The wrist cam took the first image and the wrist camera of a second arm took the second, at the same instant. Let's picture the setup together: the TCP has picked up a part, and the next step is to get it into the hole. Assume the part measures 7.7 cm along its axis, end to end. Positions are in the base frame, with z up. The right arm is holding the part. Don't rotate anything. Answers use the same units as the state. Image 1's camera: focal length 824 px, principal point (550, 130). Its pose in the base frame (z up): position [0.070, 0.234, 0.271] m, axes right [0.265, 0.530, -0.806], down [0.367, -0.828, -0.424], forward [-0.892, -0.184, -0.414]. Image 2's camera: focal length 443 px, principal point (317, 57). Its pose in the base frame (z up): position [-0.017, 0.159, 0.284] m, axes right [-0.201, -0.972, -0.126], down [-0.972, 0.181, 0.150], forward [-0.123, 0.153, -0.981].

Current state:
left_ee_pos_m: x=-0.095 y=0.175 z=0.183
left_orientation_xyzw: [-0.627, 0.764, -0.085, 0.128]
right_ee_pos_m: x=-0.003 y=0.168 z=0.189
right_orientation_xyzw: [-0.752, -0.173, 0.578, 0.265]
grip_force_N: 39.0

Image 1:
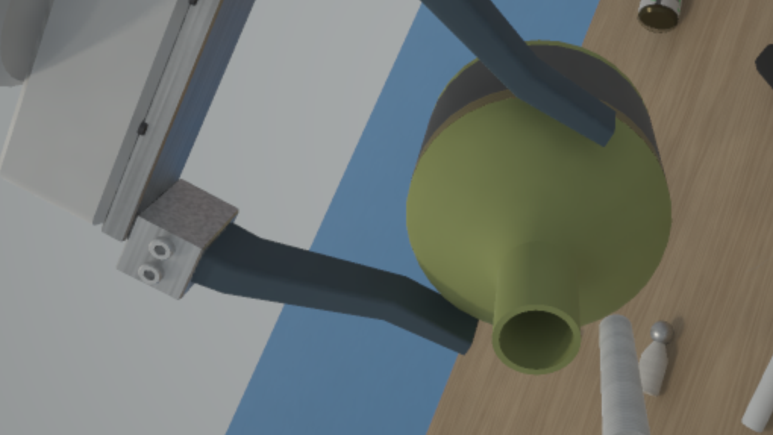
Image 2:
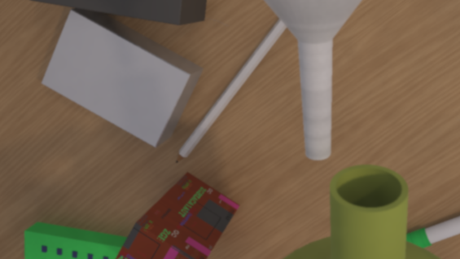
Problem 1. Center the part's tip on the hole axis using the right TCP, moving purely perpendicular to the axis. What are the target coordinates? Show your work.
Now at x=-0.003 y=0.168 z=0.189
Move by x=-0.004 y=-0.012 z=0.010
x: -0.003 - 0.004 = -0.007
y: 0.168 - 0.012 = 0.156
z: 0.189 + 0.010 = 0.199
Final answer: x=-0.007 y=0.156 z=0.199

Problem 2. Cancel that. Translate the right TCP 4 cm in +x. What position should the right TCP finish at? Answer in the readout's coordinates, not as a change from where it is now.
x=0.037 y=0.168 z=0.189
